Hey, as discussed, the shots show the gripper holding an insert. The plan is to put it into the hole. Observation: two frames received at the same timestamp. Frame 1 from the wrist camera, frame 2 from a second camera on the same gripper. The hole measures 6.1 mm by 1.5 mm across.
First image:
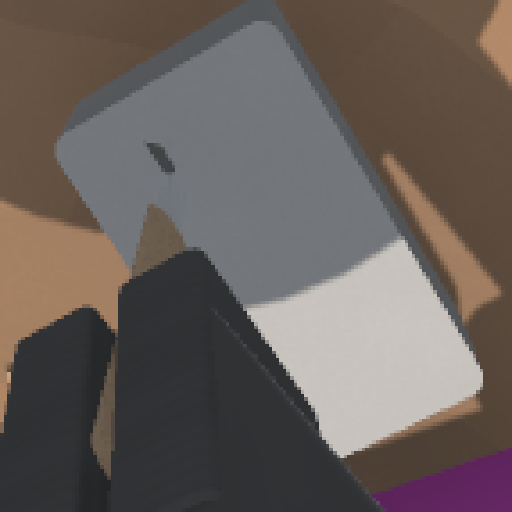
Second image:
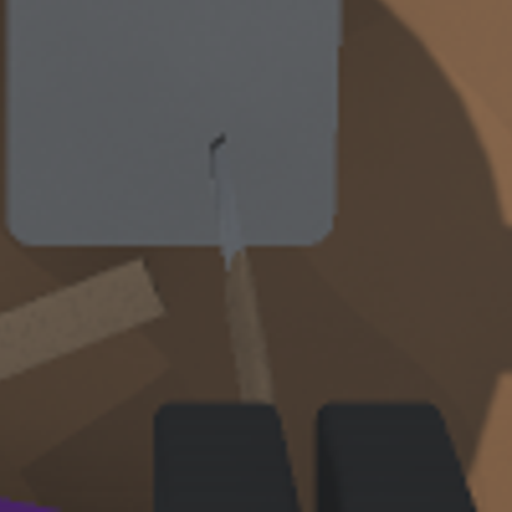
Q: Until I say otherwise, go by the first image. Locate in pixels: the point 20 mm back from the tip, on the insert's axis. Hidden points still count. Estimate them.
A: [163, 249]
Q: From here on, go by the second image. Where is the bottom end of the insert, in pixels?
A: [217, 166]
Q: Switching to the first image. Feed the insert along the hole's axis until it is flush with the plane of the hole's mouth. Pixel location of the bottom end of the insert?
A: [177, 175]
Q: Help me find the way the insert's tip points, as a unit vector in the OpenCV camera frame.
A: [0.10, -0.33, 0.94]
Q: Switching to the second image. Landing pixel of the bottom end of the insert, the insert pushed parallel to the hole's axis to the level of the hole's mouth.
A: [212, 135]
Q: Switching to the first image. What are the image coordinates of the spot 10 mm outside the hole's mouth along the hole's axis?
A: [156, 186]
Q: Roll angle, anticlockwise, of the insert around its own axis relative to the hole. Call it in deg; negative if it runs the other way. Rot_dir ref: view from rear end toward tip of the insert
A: 0.0
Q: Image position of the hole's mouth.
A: [162, 159]
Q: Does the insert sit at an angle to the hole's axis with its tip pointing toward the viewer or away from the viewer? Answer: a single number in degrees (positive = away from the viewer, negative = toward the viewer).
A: -0.1
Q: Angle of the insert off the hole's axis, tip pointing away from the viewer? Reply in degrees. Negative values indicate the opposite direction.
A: -0.1
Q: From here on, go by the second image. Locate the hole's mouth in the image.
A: [217, 161]
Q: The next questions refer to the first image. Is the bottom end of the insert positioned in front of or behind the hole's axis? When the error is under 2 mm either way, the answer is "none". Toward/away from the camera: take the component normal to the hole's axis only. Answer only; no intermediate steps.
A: none
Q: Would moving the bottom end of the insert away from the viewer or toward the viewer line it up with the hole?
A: Toward
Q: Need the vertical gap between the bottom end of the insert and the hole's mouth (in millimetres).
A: 4.3 mm
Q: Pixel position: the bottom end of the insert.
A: [175, 186]
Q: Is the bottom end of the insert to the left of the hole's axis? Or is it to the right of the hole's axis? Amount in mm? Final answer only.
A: Right, 2.1 mm
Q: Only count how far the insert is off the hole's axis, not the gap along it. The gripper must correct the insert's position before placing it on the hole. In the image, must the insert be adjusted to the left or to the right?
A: To the left
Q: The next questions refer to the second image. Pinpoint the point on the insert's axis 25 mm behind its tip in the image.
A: [257, 391]
